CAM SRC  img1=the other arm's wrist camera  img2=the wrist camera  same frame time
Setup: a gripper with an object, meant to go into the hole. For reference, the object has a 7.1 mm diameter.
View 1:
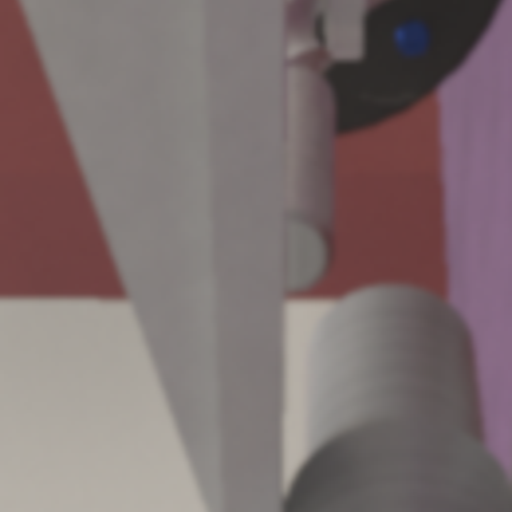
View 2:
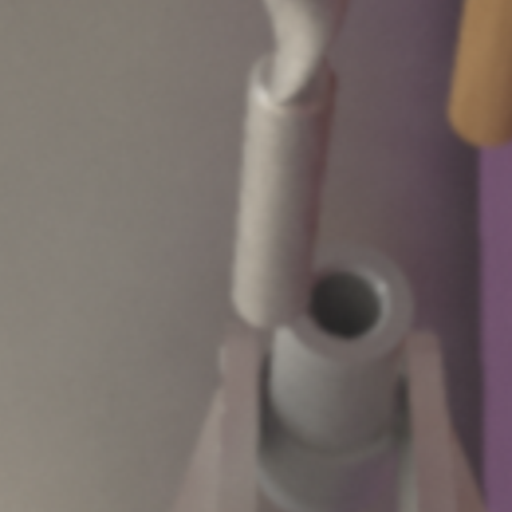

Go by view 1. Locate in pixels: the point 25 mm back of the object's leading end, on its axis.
(294, 134)

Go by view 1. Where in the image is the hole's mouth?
(390, 360)

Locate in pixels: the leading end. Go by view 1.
(289, 255)

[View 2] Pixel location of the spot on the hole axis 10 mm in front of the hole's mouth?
(355, 249)

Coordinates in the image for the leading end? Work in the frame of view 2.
(270, 299)

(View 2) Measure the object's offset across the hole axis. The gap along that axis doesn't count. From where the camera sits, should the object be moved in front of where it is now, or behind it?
behind

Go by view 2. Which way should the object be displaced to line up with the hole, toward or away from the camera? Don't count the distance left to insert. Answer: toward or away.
away

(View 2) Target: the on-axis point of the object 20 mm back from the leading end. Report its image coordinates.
(284, 172)

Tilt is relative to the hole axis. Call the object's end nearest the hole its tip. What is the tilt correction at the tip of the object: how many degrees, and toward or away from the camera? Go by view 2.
4° away from the camera

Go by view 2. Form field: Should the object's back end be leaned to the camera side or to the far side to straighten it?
The back end should be leaned 4° to the camera side.

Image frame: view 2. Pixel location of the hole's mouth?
(346, 300)

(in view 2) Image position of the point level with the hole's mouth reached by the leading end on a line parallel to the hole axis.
(266, 339)

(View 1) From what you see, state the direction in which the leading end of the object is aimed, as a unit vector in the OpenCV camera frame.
[-0.02, 0.64, -0.77]

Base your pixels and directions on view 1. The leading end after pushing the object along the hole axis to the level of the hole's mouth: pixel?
(288, 307)

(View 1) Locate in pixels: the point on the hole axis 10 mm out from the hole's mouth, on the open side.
(386, 294)

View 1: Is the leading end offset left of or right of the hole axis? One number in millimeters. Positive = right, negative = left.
-7.7

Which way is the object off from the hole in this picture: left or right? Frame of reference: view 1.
left

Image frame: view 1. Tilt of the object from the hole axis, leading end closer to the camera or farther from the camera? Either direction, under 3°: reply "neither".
closer

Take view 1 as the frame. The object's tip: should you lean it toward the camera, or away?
away
